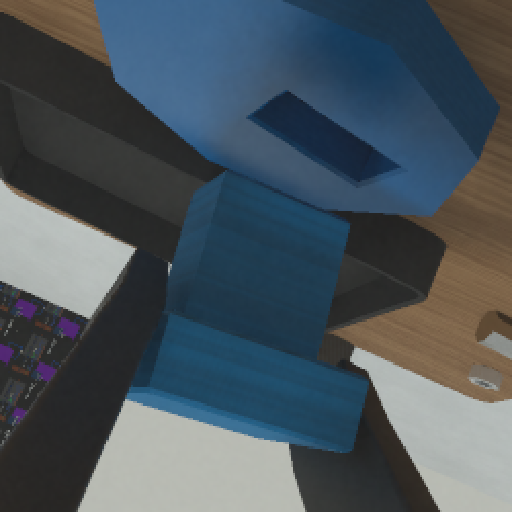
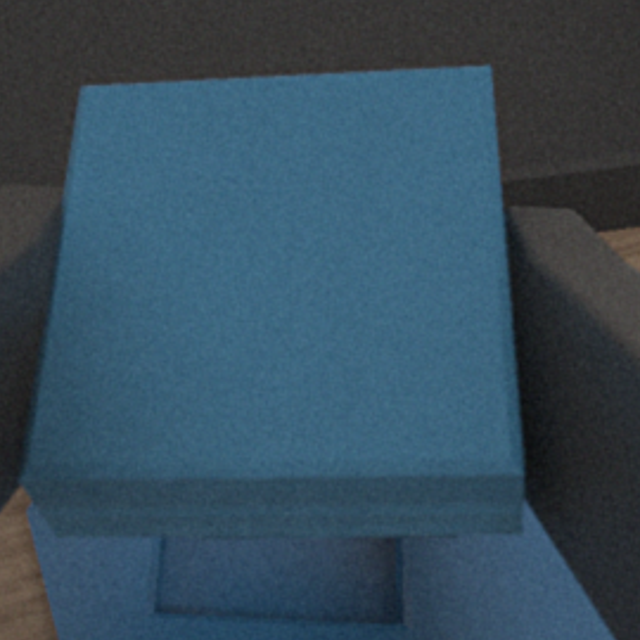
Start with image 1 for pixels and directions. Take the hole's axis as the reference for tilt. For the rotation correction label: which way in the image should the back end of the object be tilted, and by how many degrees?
Left, 9°

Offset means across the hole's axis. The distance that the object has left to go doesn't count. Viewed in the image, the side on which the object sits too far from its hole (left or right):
Left
